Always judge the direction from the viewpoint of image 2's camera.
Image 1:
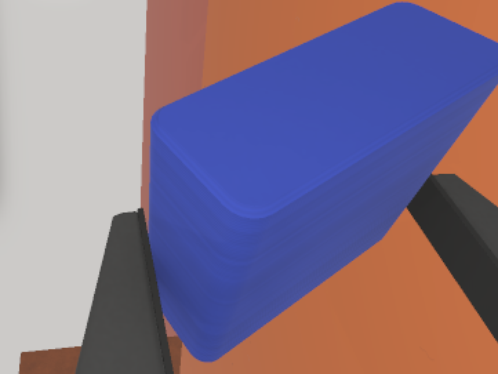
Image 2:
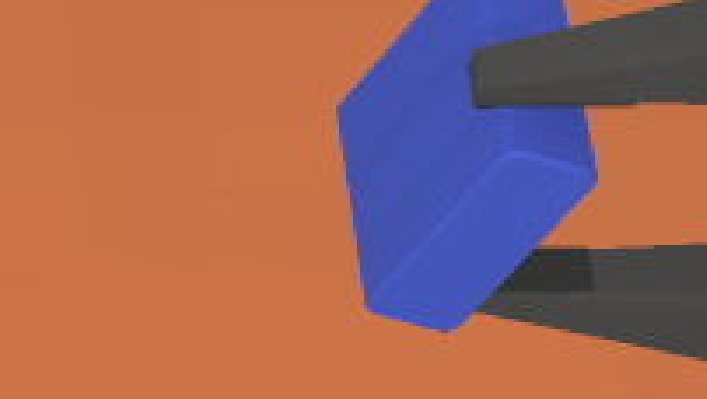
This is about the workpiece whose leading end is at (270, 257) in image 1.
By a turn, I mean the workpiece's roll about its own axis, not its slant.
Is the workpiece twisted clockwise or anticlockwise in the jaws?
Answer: clockwise
